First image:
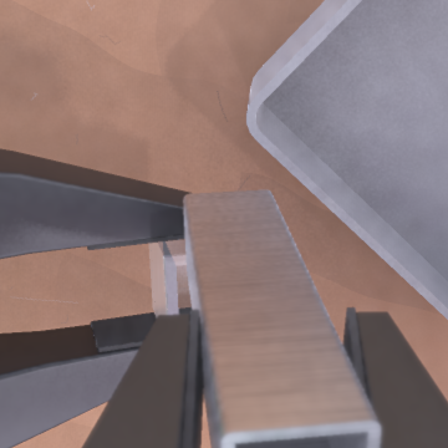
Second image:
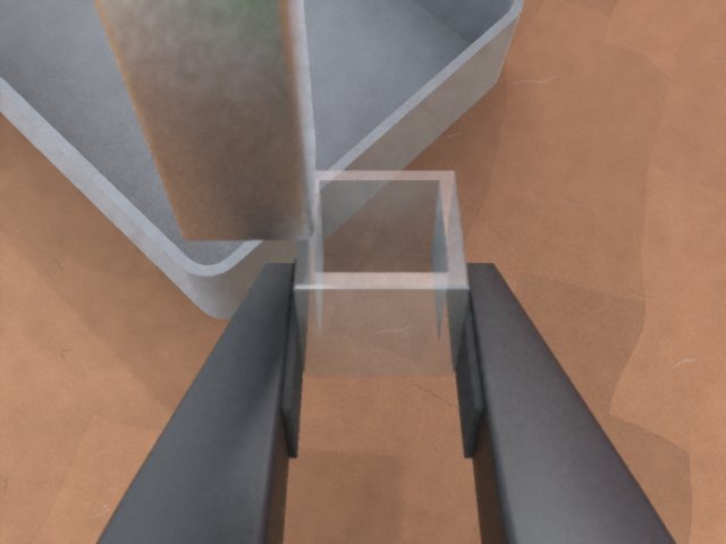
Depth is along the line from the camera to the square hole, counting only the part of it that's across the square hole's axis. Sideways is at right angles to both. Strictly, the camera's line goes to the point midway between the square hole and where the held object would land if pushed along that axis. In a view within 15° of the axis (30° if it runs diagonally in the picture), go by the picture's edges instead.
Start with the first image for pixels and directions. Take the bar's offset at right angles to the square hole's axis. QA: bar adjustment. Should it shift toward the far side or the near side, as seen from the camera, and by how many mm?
Far side, 18.1 mm
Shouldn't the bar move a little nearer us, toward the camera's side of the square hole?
No
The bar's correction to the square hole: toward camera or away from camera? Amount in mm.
Away from camera, 18.1 mm.
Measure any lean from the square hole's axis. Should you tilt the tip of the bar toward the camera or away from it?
toward
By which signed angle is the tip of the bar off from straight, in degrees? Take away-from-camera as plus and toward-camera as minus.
+4°
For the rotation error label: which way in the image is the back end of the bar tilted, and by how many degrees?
Left, 7°
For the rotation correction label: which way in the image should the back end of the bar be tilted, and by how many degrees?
Right, 7°
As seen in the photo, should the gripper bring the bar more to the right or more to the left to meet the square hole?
It should bring it more to the left.
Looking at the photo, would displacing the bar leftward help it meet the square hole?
Yes
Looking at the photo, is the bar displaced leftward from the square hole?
No
